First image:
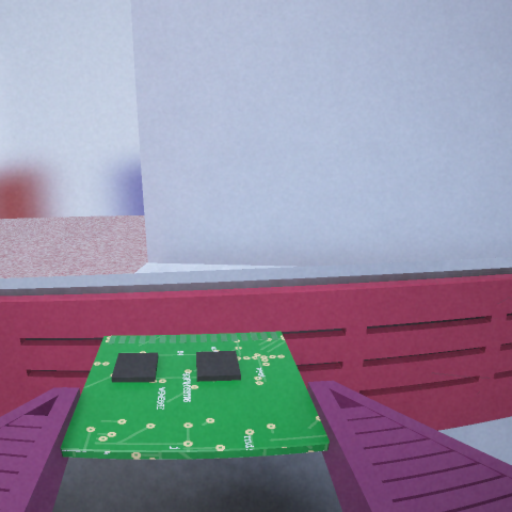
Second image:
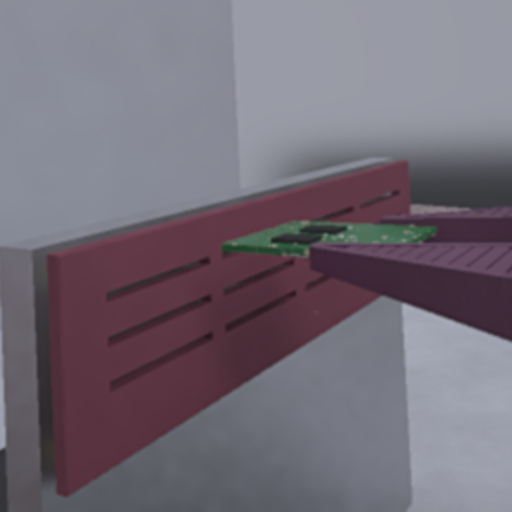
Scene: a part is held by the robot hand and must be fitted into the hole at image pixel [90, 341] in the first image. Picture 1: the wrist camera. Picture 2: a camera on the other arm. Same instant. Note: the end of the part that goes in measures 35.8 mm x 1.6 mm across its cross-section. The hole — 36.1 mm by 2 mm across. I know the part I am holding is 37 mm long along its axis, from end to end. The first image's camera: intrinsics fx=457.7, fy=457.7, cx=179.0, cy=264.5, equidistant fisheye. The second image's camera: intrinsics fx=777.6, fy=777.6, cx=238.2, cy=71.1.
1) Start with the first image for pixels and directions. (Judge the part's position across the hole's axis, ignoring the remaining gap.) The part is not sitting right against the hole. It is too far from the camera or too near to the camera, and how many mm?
Too near to the camera, by 13.9 mm.
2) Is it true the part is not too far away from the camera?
Yes
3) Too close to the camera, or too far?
Too close.
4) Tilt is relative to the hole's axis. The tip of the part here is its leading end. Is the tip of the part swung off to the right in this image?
No.
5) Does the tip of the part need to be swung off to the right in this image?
Yes.
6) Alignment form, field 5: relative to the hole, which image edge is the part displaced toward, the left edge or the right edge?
Right edge
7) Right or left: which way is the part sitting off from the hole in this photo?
right
